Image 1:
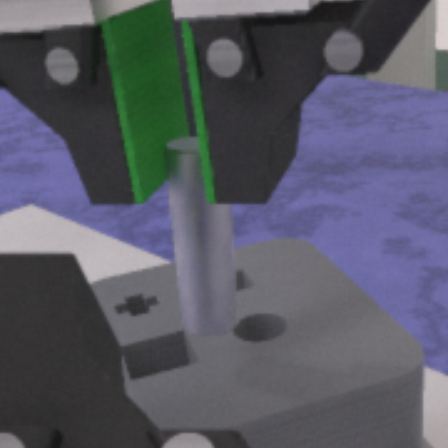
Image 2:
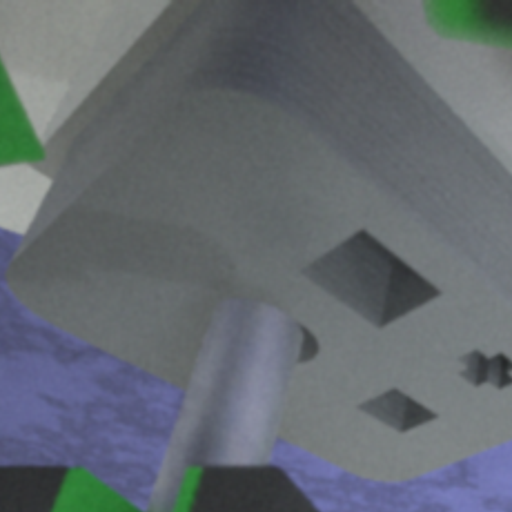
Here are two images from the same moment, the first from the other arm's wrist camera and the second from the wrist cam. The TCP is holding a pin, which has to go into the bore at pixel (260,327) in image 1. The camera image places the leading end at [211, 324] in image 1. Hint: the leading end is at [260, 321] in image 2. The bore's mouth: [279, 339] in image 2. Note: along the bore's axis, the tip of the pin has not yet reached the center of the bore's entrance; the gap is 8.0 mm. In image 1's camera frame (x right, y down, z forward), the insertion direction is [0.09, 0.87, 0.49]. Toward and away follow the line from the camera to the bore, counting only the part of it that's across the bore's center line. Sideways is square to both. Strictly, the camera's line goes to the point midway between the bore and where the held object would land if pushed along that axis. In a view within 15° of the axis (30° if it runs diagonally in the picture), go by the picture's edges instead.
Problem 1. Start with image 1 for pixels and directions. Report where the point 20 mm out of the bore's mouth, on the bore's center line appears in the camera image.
[249, 233]

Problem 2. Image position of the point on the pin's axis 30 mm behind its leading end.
[196, 157]

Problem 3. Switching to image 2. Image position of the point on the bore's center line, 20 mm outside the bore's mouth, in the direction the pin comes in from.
[246, 457]

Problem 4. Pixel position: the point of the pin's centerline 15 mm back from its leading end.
[228, 426]

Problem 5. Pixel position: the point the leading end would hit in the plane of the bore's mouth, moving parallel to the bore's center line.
[275, 273]

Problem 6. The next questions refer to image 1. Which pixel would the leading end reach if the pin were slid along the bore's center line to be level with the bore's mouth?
[216, 361]

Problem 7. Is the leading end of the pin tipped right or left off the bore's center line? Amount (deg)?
Left, 3°

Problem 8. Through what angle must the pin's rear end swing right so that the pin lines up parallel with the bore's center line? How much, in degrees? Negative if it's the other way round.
-3

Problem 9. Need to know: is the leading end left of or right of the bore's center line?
Left

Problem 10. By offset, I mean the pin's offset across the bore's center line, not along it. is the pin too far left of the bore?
yes

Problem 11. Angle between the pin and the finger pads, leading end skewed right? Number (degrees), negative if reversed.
-2

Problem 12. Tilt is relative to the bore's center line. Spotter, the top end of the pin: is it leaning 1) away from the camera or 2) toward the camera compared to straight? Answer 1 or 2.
1

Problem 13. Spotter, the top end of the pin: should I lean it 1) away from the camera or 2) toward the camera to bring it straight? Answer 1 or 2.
2

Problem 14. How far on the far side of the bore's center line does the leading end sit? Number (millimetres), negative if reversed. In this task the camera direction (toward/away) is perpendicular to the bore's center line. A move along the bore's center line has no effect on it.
-10.3

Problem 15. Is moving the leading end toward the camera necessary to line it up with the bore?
No
